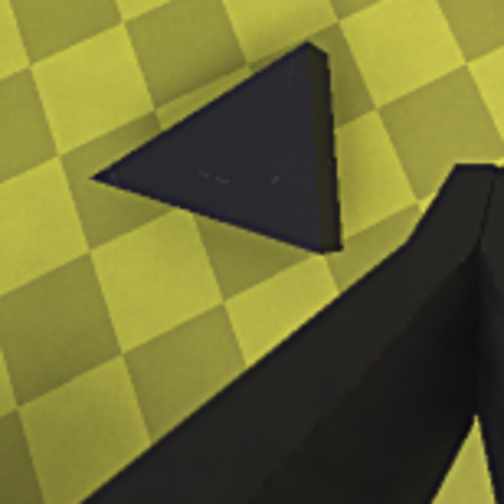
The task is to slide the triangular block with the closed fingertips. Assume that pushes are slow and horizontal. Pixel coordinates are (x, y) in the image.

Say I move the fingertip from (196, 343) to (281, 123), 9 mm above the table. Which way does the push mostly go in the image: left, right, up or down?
up

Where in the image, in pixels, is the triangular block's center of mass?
(254, 157)

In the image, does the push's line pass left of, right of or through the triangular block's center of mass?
Right of it

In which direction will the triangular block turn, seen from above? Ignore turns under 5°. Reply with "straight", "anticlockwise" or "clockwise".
anticlockwise
